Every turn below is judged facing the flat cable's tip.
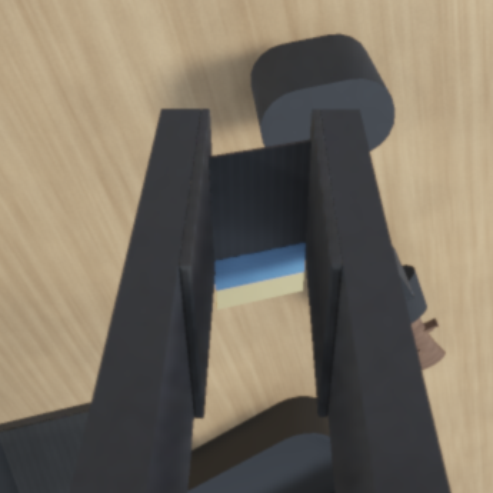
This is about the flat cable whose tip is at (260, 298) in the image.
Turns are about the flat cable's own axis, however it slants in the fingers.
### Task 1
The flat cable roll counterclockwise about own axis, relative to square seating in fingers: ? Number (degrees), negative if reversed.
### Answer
-15.6
